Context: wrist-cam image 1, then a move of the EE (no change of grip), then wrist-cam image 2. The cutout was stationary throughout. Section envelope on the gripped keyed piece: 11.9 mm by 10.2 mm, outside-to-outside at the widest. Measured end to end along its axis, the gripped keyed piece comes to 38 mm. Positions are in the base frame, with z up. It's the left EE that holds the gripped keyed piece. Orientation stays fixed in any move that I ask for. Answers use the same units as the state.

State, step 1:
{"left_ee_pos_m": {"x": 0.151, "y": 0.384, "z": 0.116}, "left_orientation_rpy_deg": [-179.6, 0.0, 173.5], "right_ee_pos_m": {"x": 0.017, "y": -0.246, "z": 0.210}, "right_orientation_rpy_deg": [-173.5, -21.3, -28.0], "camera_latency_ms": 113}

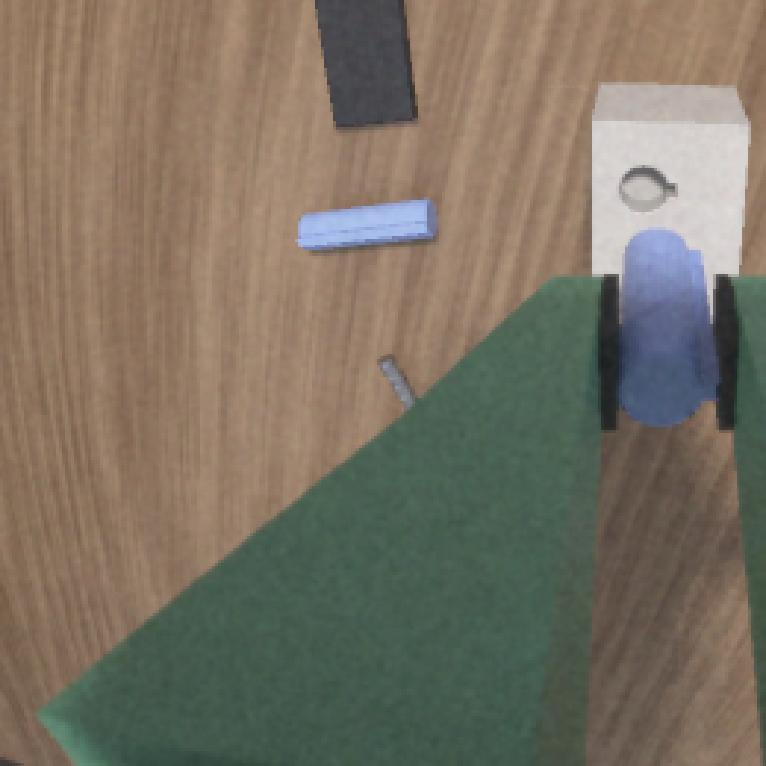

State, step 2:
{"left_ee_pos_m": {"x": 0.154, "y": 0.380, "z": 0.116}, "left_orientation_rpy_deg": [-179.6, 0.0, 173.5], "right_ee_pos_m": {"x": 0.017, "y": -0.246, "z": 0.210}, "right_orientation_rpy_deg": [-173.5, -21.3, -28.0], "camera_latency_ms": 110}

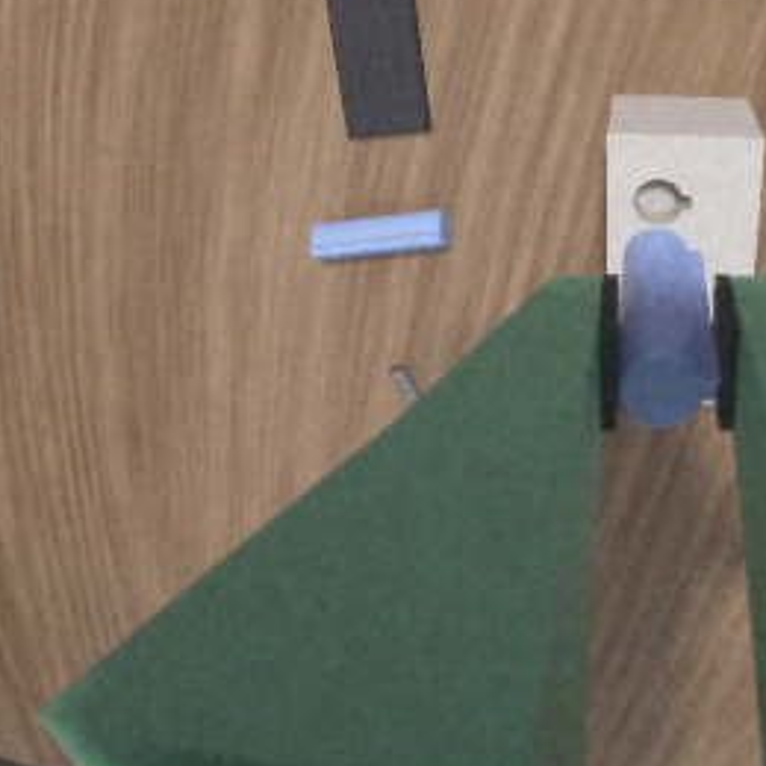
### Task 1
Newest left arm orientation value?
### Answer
[-179.6, 0.0, 173.5]
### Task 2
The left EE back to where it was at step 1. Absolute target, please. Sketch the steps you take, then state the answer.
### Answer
Now at {"x": 0.154, "y": 0.380, "z": 0.116}
Move by {"x": -0.003, "y": 0.004, "z": 0.000}
x: 0.154 - 0.003 = 0.151
y: 0.380 + 0.004 = 0.384
z: 0.116 + 0.000 = 0.116
=> {"x": 0.151, "y": 0.384, "z": 0.116}
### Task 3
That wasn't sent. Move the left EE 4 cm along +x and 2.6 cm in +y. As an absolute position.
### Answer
{"x": 0.194, "y": 0.406, "z": 0.116}
